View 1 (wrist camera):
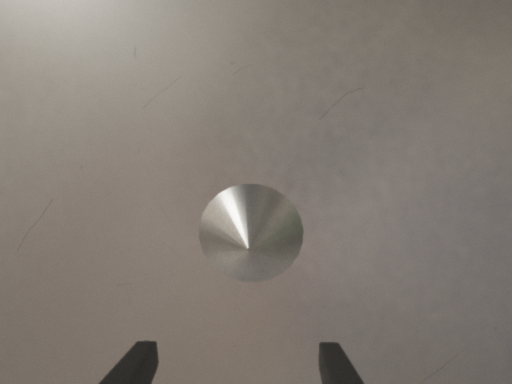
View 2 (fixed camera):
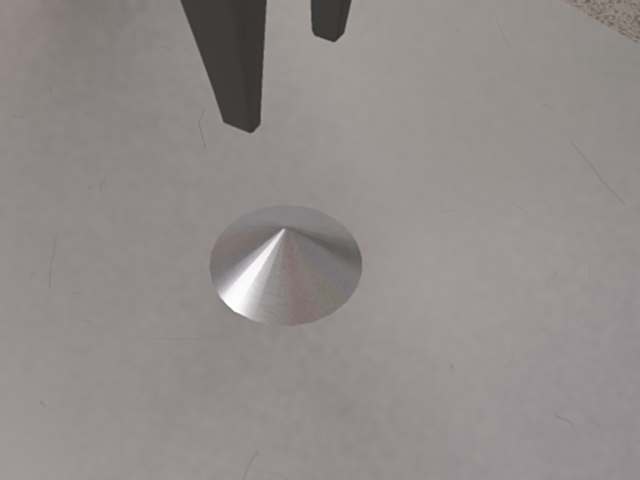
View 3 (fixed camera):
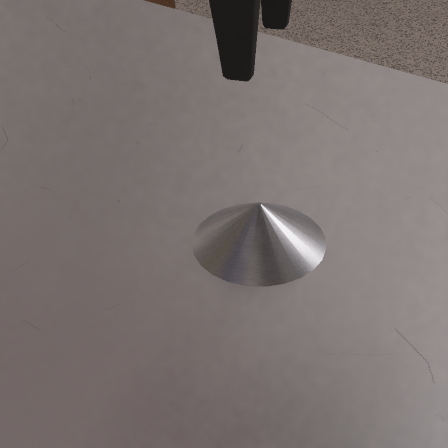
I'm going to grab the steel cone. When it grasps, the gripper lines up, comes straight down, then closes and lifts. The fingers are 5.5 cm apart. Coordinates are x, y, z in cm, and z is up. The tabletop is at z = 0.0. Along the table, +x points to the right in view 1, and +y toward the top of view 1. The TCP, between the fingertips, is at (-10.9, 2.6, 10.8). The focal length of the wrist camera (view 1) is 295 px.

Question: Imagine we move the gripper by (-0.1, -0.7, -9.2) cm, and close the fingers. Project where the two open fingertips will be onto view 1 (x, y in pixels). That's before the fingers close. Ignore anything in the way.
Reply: (206, 255) and (291, 255)

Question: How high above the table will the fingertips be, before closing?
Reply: 1.6 cm

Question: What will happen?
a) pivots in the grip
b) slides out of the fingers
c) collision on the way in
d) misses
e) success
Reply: b
